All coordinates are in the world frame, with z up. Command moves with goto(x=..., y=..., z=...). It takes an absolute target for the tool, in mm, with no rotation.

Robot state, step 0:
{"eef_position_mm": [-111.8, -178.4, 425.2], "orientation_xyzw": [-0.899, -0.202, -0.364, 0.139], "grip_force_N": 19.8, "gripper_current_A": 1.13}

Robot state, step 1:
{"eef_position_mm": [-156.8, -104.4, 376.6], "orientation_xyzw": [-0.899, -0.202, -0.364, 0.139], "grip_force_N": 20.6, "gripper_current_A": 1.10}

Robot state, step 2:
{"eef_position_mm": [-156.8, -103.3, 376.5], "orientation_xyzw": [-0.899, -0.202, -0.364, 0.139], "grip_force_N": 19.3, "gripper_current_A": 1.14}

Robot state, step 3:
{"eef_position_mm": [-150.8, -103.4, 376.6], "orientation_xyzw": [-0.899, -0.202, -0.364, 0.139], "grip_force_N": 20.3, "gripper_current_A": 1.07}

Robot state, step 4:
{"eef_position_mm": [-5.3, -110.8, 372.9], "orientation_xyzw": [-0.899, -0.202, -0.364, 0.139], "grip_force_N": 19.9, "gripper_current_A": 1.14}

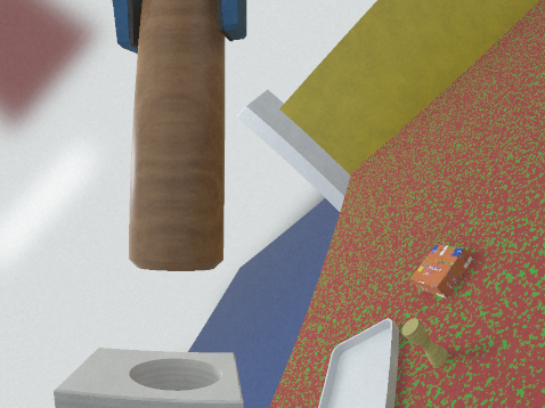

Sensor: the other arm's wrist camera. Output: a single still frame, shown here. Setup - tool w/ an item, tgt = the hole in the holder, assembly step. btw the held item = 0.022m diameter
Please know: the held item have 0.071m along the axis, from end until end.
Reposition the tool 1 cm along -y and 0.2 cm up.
goto(x=-5.3, y=-120.8, z=374.9)
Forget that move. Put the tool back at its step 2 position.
goto(x=-156.8, y=-103.3, z=376.5)
